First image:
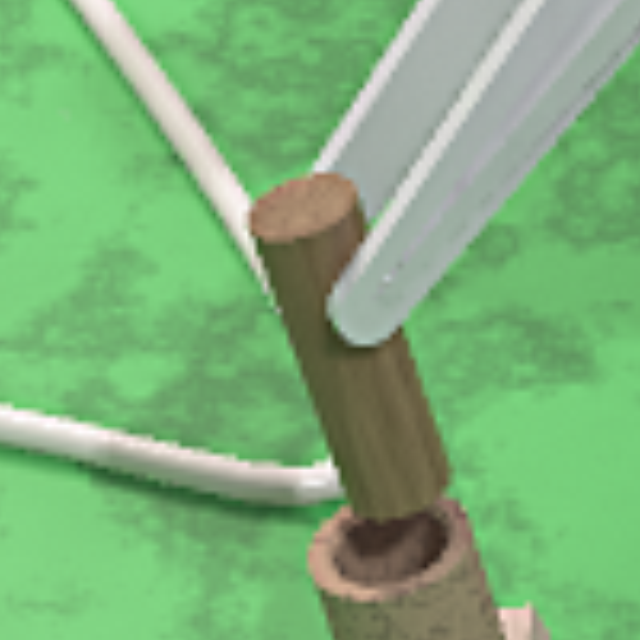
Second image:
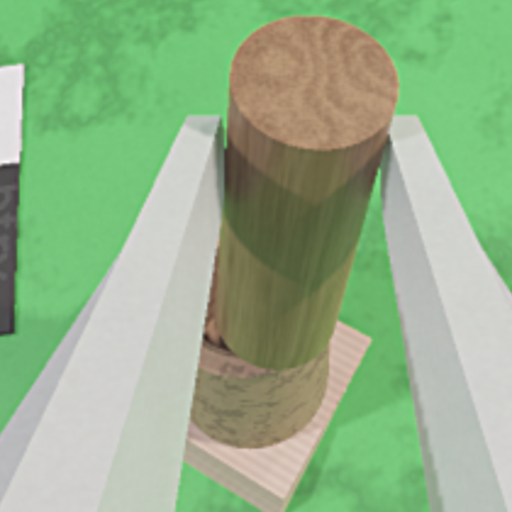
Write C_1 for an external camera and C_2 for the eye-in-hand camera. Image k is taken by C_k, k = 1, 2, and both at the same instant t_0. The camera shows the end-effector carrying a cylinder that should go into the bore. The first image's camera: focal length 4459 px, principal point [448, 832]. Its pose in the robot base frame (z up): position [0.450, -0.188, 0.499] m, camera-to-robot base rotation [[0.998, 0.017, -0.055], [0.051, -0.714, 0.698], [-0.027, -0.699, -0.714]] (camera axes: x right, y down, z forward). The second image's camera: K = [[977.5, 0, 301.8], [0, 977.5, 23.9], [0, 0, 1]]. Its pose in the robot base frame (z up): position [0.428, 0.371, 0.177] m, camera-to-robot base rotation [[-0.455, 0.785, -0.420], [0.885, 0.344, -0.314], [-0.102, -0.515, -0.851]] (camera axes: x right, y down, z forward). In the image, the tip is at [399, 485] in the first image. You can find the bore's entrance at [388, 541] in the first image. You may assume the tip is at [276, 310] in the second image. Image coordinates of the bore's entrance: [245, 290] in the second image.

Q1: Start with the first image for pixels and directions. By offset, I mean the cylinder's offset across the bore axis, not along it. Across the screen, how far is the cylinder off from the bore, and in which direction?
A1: 4.4 mm to the right
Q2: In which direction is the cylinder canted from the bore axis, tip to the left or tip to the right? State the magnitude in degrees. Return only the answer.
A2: 1° right
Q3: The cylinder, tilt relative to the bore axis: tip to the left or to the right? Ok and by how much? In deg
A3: 1° right
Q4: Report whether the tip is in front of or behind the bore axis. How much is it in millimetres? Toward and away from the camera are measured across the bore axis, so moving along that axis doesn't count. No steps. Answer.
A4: 6.0 mm behind
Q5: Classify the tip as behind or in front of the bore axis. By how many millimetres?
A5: 6.0 mm behind
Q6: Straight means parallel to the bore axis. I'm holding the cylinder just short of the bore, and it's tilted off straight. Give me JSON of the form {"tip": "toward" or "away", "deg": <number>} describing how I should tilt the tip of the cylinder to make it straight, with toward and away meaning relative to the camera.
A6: {"tip": "away", "deg": 5}
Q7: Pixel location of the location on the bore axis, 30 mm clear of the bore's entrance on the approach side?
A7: [341, 396]
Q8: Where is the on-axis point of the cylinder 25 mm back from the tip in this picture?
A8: [354, 357]
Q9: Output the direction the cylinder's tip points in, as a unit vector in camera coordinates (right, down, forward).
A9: [0.27, 0.74, 0.61]
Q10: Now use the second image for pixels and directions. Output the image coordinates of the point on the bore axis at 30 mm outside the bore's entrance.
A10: [234, 181]
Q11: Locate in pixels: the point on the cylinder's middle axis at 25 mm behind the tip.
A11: [291, 219]
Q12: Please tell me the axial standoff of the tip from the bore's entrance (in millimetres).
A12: 5.2
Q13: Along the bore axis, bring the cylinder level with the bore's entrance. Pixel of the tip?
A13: [277, 325]
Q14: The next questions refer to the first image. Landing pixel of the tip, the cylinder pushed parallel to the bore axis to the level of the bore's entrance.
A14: [407, 510]
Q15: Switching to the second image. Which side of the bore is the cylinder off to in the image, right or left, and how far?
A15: Right, 4.3 mm
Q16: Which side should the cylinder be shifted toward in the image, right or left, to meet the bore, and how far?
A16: Left, 4.3 mm
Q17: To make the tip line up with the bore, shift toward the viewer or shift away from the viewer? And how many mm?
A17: 6.0 mm away
